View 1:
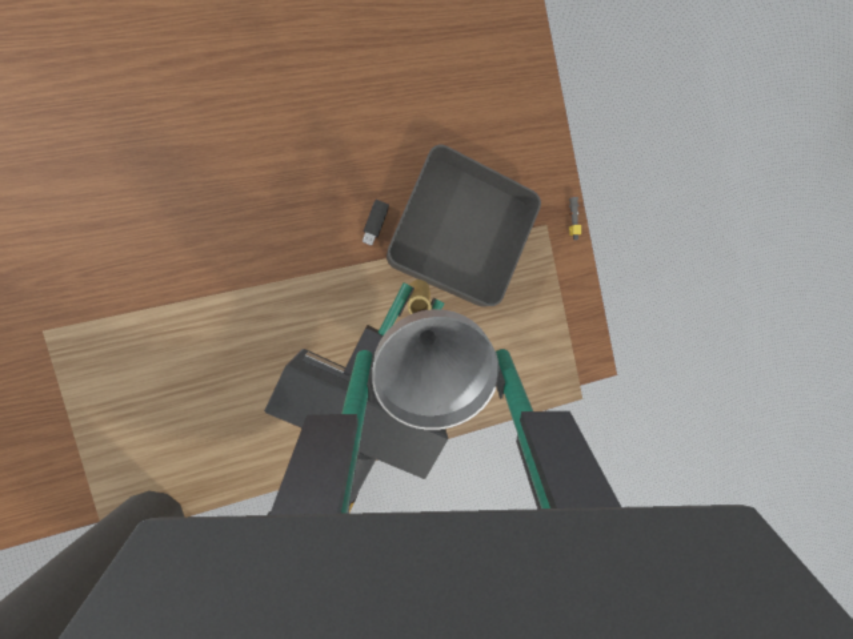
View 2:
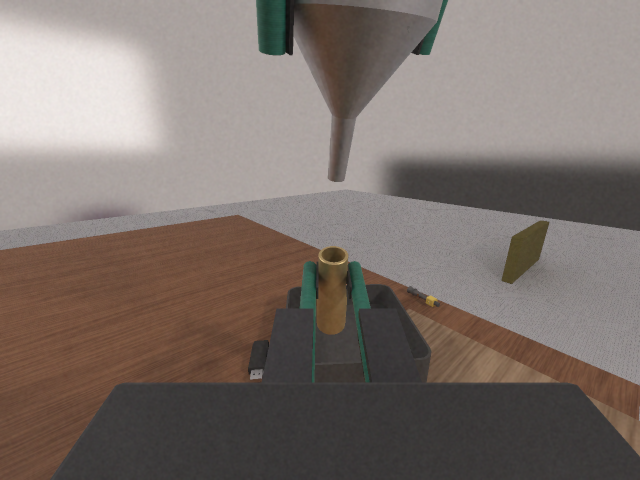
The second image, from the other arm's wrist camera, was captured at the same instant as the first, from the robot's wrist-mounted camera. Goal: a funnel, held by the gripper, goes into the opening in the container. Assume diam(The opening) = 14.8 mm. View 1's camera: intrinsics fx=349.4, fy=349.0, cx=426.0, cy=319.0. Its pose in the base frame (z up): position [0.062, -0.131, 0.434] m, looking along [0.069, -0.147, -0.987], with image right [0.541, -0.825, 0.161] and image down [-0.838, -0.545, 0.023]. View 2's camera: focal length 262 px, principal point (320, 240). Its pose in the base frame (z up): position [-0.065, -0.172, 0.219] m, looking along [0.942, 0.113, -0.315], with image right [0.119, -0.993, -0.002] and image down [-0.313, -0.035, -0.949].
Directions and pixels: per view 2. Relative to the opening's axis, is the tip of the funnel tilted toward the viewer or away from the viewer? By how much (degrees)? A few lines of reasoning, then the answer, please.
If it were straight, the funnel would be seen about 68° from end-on
It's seen about 67° from end-on
Its rear end leans 68 - 67 = 1° toward the viewer, so its tip points away from the viewer
So: 1 degree away
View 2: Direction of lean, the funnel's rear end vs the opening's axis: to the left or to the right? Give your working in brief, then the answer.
Tip at (336, 178)
50 mm back along its center line: (350, 65)
If it were straight, that would be at (340, 64)
The difference has a component of 10.1 px to the right
At about 2.41 px/mm, that's 10.1 / 2.41 = 4.2 mm
Its rear end leans asin(4.2 / 50) = 5° that way, so its tip points to the left
So: right
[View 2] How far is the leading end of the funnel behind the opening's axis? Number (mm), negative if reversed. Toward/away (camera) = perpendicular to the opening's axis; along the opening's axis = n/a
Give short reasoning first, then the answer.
View 2: tip at (336, 178), opening at (333, 254)
View 1: tip at (423, 319), opening at (419, 307)
Let g be the gap along the axis, d the offset away from view 2's camera, and s the offset to the right in view 2
s ≈ -0.1 mm
In view 2 it looks 40.2 mm out along the axis: 0.78 g + 0.62 d = 40.2
In view 1 it looks 8.0 mm out along the axis: 0.25 g - 0.81 d + 0.53 s = 8.0
Solving: g = 47.7 mm, d = 4.8 mm
So: 4.8
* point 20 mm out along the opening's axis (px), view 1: (419, 314)
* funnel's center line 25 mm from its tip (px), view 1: (426, 334)
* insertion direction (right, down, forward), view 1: [-0.03, -0.28, 0.96]
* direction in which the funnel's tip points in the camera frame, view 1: [-0.09, -0.35, 0.93]
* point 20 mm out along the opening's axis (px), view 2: (334, 227)
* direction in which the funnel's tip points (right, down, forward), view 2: [-0.08, 0.80, 0.60]
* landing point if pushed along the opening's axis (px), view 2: (333, 249)
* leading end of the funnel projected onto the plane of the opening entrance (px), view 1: (422, 302)
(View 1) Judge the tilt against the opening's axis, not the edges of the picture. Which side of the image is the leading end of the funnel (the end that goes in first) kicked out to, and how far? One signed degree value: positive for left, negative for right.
3°
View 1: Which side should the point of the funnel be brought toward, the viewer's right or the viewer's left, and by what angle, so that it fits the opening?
The viewer's right, 3°
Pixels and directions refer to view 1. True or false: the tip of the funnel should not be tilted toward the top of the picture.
True
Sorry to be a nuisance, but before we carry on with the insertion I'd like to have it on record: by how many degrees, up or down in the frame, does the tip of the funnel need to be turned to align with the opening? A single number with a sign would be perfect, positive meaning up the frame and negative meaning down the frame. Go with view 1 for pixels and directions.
-4°
